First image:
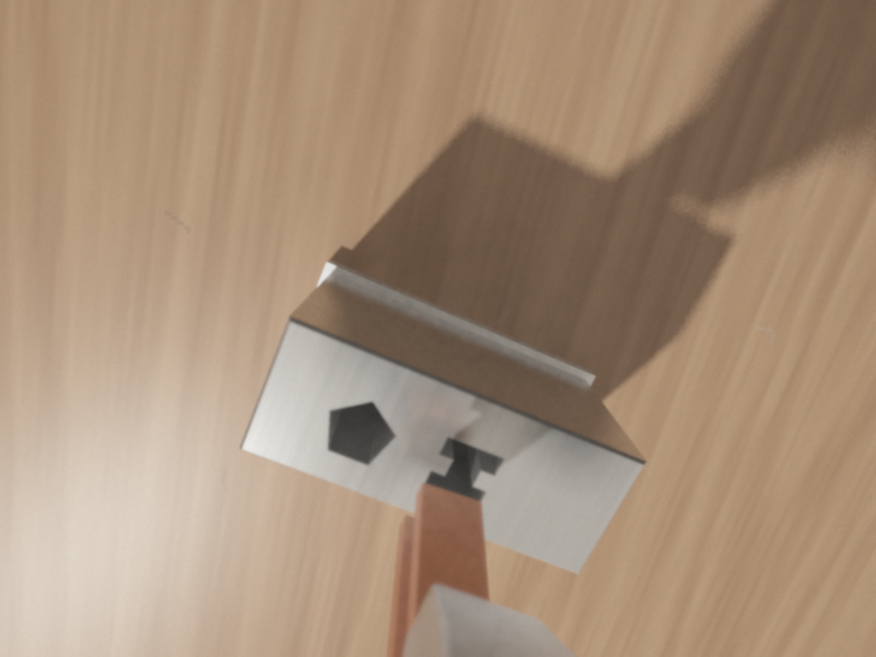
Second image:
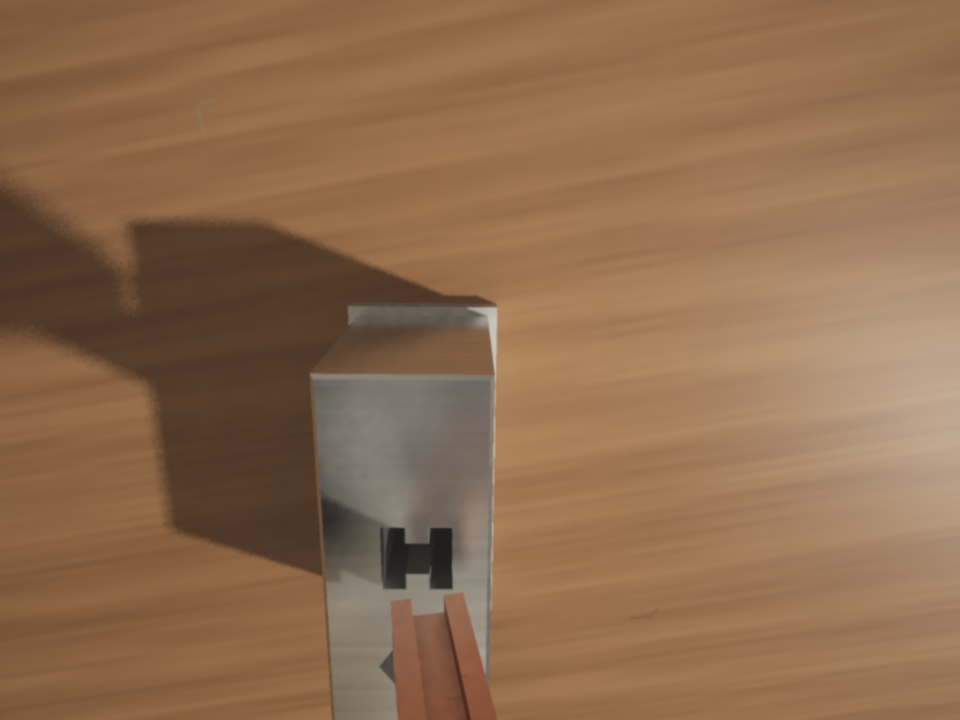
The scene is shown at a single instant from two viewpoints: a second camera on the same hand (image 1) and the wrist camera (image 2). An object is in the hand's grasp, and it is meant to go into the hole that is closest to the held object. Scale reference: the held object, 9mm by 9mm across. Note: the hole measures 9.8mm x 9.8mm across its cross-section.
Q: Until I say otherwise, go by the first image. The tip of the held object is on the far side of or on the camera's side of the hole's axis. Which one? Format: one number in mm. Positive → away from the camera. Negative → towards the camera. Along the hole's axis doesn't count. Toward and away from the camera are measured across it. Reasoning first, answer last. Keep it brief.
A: The first image: tip at [439, 513], hole at [463, 473]
The second image: tip at [427, 627], hole at [417, 559]
Let g be the gap along the axis, d the offset away from the first image's camera, and s the offset to the right in the first image
s ≈ -4.0 mm
In the first image it looks 5.2 mm out along the axis: 0.52 g + 0.85 d + 0.04 s = 5.2
In the second image it looks 7.9 mm out along the axis: 0.55 g - 0.49 d - 0.68 s = 7.9
Solving: g = 9.7 mm, d = 0.4 mm
Final answer: 0.4

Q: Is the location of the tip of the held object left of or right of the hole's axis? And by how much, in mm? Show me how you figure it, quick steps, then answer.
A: Tip at [439, 513], hole at [463, 473]
Gap along the axis ≈ 9.8 mm
Pushed straight in, it lands at [438, 476]
Its miss has a component of 24.5 px left
Scale that way ≈ 6.19 px/mm
Offset = 24.5 / 6.19 = 4.0 mm
Final answer: left, 4.0 mm

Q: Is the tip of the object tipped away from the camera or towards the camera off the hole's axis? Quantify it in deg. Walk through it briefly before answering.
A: If it were straight, the object would be seen about 35° from end-on
It's seen about 45° from end-on
Its rear end leans 45 - 35 = 10° away from the camera, so its tip points towards the camera
Final answer: towards, 10°

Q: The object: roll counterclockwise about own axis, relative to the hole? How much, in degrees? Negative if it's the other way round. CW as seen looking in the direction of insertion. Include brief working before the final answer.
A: Across its tip, its midline runs from [410, 503] to [468, 522]
Matched to the hole, that would run from [411, 503] to [468, 522]
So it's rolled about 1° counterclockwise
Final answer: 1
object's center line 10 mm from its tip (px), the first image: [439, 571]
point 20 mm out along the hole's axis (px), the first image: [472, 557]
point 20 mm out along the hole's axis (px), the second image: [402, 664]
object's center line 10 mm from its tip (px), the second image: [437, 683]
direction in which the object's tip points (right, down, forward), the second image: [-0.18, -0.23, 0.96]
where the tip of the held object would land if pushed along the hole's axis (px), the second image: [432, 580]
